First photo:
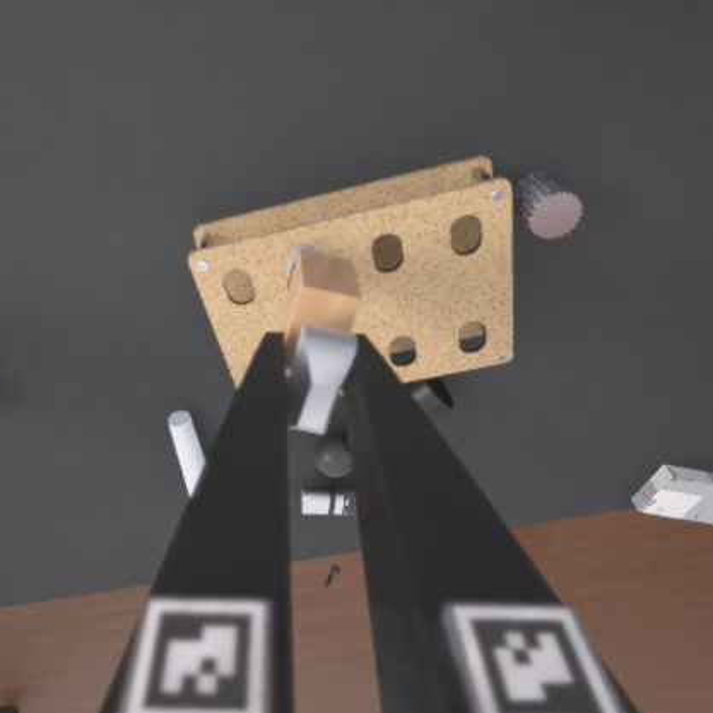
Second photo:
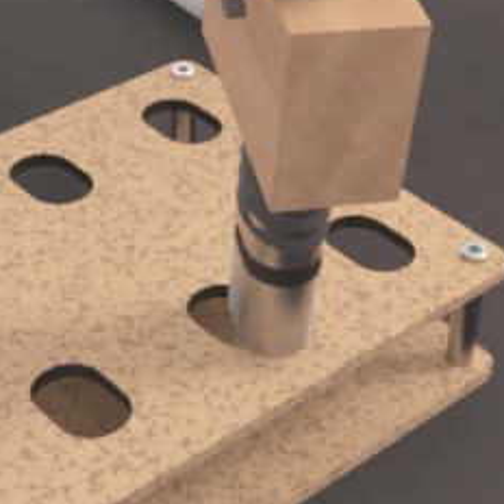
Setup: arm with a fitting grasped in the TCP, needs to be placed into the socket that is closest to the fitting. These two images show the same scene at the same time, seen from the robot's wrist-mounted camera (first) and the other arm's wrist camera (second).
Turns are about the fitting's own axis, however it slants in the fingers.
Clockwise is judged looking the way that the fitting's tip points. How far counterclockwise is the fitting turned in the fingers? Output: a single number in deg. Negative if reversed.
-13
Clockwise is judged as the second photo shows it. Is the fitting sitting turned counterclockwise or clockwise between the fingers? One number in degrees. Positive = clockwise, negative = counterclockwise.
13
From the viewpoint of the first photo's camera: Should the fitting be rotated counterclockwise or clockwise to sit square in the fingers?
counterclockwise
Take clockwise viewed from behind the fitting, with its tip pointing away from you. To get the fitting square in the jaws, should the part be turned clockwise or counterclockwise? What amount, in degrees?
13° counterclockwise
